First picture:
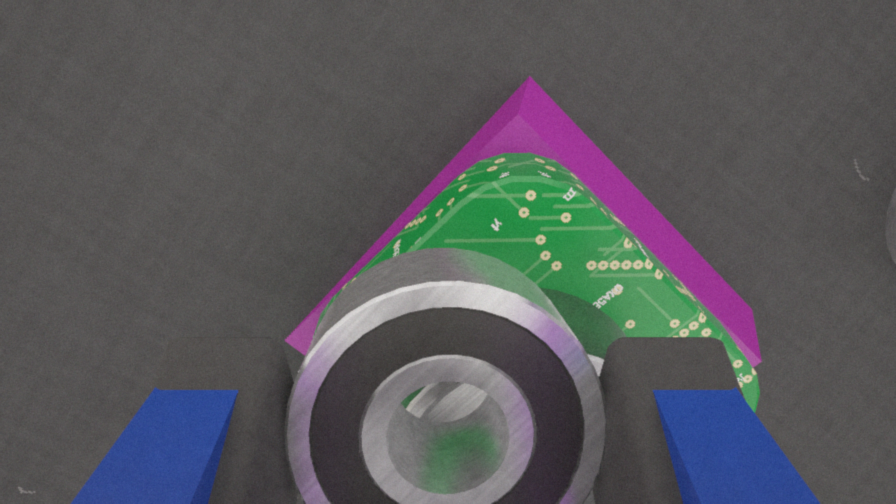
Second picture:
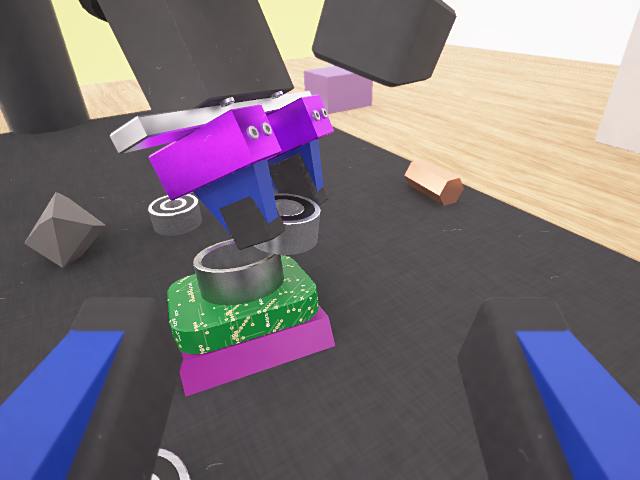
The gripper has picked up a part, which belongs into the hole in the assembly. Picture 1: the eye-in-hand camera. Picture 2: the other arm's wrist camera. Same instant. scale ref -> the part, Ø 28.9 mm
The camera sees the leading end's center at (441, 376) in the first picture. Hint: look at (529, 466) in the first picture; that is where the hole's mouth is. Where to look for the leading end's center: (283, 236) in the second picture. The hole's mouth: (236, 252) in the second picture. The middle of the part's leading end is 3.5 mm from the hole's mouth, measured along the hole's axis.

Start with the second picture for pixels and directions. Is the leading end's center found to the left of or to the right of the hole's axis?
right
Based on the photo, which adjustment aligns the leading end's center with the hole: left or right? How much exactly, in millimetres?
left, 20.0 mm
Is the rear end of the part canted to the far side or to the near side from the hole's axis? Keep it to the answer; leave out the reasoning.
near side
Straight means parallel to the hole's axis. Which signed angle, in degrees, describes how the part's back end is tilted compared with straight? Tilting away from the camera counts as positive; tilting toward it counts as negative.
-10°
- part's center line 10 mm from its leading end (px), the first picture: (446, 419)
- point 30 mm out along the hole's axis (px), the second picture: (222, 181)
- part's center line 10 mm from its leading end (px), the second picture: (284, 215)
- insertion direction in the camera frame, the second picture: [0.11, 0.93, 0.36]
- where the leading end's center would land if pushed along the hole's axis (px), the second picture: (284, 244)
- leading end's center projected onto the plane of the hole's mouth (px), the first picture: (441, 357)
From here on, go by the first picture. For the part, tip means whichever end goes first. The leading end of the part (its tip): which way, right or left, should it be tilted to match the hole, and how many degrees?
Right, 4°
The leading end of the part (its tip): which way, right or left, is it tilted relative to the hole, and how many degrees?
Left, 4°
